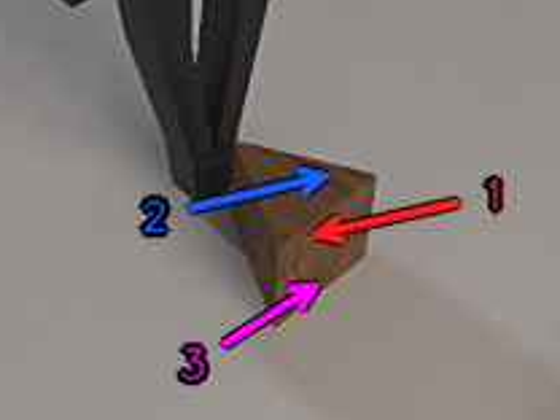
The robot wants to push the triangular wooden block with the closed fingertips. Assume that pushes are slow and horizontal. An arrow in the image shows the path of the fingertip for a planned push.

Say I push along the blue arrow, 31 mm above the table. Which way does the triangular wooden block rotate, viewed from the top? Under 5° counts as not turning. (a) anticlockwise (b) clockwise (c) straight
b
